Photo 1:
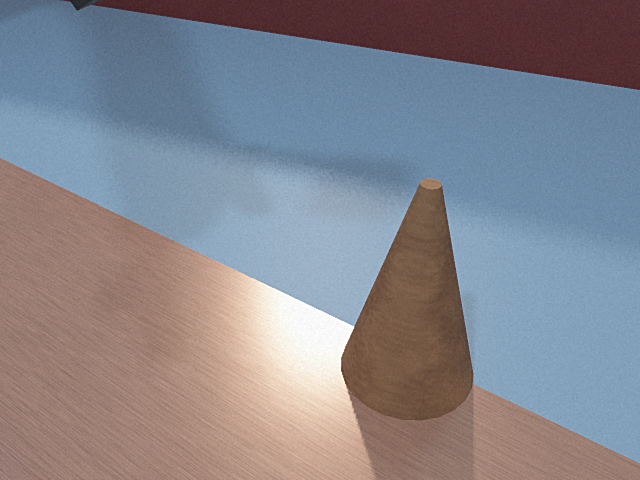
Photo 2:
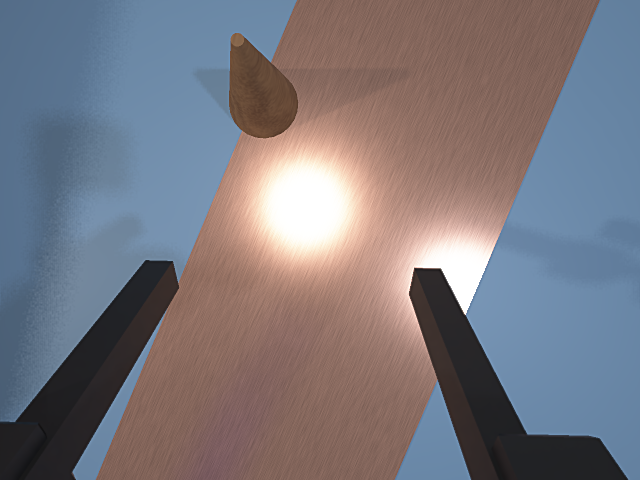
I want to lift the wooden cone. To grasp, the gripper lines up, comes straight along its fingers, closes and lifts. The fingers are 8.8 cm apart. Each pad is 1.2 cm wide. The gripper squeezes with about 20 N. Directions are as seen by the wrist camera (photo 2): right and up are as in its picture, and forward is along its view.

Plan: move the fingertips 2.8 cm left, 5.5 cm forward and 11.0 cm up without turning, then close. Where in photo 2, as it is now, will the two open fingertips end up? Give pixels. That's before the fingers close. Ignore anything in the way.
[168, 58] and [332, 63]

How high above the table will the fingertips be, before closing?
7.0 cm

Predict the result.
It's held firmly, and lifts cleanly.
